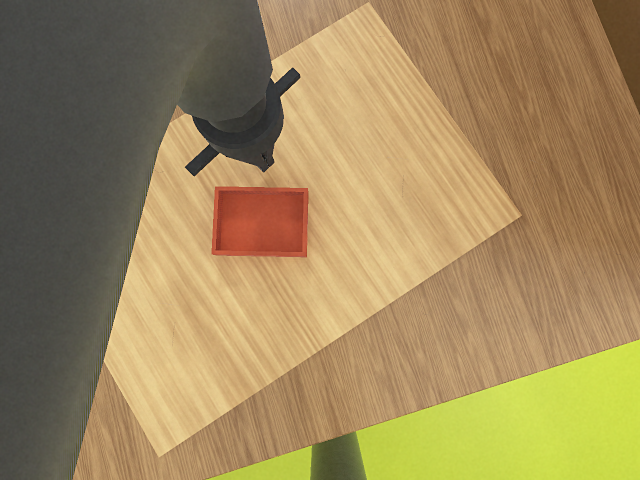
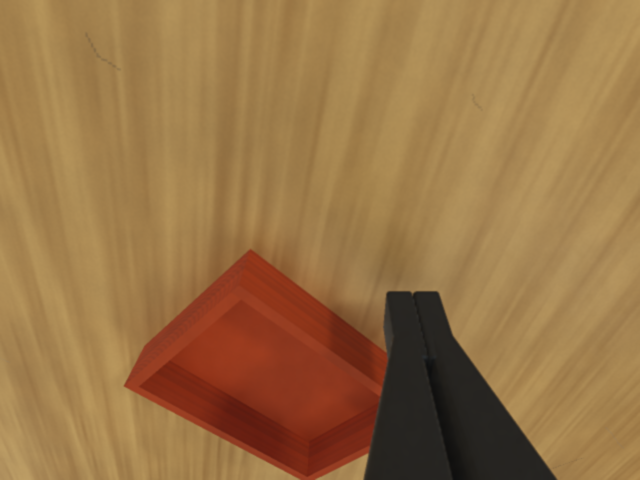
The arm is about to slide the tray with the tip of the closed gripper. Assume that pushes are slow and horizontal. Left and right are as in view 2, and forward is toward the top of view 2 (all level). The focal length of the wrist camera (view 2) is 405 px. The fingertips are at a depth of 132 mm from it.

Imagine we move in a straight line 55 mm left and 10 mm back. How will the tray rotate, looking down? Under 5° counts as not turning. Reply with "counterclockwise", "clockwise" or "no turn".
counterclockwise

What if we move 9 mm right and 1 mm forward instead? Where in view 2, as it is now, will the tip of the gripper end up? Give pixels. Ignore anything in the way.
(438, 308)

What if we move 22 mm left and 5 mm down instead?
(342, 299)
